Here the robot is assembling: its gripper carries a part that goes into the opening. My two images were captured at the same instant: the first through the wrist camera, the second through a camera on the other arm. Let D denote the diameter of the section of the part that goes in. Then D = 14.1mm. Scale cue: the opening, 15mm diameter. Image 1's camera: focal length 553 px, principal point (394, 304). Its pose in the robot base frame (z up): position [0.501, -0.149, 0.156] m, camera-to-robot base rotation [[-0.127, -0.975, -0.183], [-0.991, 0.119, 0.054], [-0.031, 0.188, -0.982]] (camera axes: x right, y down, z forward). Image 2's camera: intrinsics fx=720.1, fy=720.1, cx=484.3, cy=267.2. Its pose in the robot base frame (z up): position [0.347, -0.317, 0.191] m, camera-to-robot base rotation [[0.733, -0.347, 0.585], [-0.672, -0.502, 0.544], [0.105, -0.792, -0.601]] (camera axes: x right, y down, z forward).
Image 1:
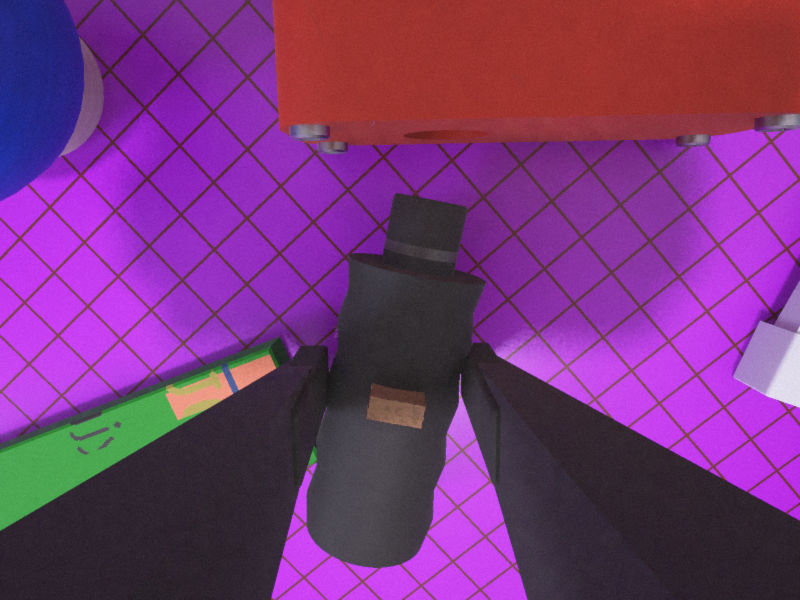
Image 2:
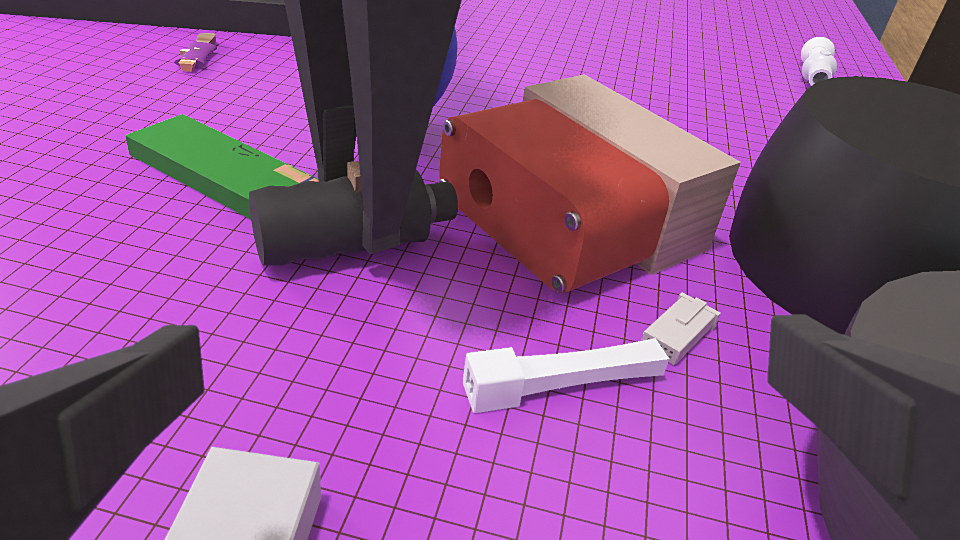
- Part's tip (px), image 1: (431, 199)
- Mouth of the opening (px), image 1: (445, 135)
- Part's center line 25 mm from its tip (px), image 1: (405, 327)
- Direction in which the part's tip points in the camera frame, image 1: [0.19, -0.96, -0.19]
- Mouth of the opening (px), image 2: (480, 188)
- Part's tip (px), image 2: (451, 200)
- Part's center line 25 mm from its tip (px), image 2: (385, 209)
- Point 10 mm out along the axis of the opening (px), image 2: (458, 195)
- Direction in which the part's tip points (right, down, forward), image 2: [0.91, -0.17, 0.39]
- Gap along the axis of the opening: 11 mm
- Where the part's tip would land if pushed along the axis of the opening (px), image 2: (475, 193)
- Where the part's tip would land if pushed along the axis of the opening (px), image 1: (430, 137)
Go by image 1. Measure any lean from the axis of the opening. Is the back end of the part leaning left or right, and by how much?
Left, 12°
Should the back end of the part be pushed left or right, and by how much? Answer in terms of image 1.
Right, 12°
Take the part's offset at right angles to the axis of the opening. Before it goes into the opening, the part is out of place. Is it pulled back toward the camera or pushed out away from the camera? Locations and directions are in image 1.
Pushed out
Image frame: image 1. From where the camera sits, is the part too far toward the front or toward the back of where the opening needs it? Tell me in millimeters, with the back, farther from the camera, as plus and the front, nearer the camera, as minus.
+3 mm
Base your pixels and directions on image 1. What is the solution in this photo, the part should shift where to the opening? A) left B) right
B
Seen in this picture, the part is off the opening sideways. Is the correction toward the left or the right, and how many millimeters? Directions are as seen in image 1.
Toward the right, 3 mm
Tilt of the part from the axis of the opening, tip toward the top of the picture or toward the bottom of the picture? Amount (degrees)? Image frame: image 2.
7 degrees down
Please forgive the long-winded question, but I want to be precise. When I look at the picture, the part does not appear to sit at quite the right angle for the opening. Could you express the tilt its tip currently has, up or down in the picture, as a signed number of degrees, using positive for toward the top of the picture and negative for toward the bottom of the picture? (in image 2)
-7°
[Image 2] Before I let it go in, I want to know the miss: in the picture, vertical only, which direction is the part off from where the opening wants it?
Down
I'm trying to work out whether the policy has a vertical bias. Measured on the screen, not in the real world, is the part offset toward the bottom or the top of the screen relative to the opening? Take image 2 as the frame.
Bottom
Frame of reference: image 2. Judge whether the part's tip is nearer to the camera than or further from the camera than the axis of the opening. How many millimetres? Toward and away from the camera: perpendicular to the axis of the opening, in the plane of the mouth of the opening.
4 mm further
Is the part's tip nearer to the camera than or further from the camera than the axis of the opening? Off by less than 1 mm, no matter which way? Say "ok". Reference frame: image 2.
Further
